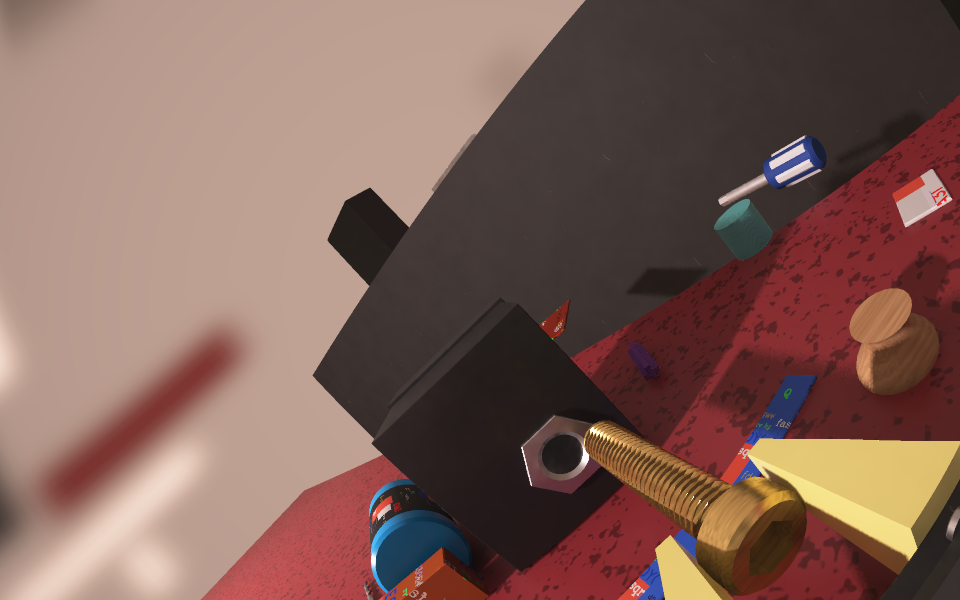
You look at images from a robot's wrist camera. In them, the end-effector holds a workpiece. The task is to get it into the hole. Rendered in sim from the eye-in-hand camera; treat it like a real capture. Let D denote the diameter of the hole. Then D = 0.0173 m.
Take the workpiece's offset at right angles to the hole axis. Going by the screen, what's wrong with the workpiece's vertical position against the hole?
It's high
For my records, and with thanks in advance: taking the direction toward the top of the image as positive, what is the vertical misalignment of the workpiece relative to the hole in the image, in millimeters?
+9.6 mm
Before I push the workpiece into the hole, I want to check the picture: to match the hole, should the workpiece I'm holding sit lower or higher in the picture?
lower
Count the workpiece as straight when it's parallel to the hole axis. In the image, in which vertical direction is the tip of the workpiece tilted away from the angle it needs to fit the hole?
Down
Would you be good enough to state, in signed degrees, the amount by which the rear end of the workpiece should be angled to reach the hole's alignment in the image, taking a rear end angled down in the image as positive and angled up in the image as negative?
+1.6°
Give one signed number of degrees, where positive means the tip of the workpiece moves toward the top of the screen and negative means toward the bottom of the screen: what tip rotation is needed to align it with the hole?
1.6
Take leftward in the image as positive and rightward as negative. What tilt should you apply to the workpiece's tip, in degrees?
-4.7°
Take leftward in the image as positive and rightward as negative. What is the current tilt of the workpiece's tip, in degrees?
4.7°
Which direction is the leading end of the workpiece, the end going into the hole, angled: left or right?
left
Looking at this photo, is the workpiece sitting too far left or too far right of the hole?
It's sitting too far right.
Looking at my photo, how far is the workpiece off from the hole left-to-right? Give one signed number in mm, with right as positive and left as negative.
+12.0 mm
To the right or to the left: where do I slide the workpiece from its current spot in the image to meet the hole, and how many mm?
To the left, 12.0 mm
